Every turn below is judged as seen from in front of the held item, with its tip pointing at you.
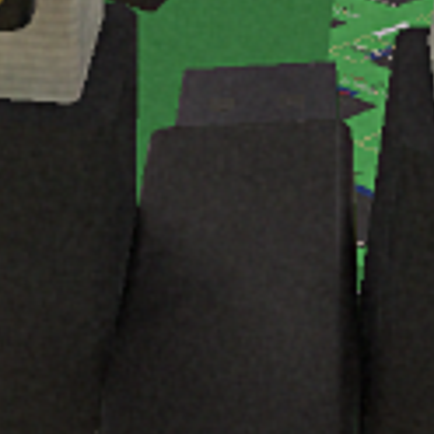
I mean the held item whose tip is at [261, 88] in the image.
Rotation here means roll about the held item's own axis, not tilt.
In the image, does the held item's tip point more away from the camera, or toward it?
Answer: Away
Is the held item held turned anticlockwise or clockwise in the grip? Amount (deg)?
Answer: Clockwise, 8.7°
